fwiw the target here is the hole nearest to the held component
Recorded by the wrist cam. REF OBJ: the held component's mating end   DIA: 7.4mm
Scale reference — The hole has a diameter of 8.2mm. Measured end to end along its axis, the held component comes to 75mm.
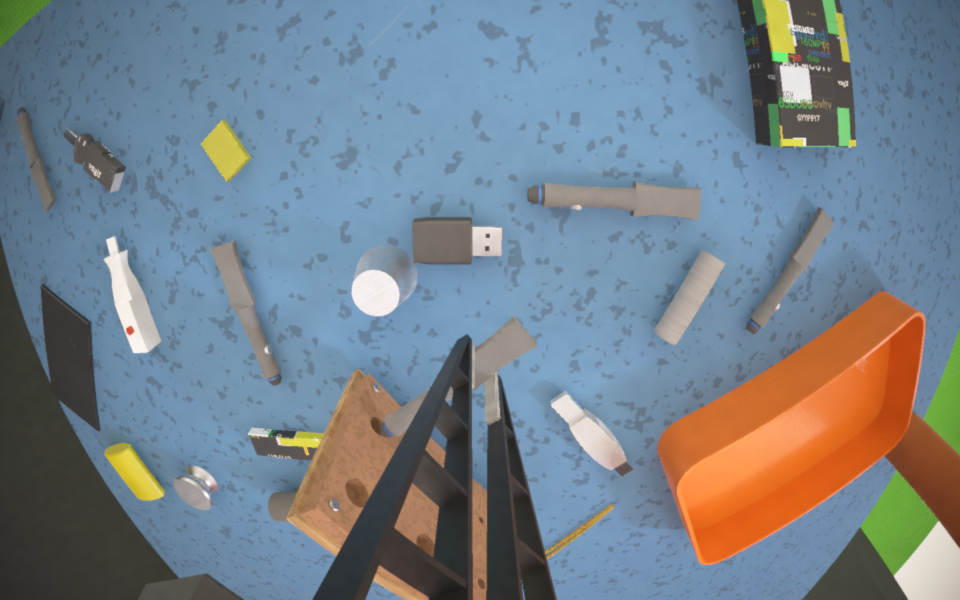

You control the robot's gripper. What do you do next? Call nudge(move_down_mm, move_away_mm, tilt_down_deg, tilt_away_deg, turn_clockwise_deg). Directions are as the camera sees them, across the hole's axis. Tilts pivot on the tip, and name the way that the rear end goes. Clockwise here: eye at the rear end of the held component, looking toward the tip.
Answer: nudge(-3.6, -1.1, 5, 2, 0)
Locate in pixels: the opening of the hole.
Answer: (377, 426)
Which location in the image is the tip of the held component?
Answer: (383, 432)
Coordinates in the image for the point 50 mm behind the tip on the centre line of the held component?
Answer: (472, 369)
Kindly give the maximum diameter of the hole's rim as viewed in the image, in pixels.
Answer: 19 px
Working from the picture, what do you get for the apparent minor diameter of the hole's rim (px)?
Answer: 10 px
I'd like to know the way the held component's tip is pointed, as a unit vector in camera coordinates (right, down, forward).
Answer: [-0.76, 0.60, 0.24]
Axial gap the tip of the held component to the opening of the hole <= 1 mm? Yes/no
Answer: yes
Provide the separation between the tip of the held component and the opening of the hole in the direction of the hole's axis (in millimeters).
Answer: 0.4 mm
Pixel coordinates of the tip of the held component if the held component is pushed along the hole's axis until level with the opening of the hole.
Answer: (383, 432)
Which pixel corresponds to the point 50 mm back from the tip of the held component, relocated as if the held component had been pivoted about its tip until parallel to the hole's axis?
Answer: (479, 378)
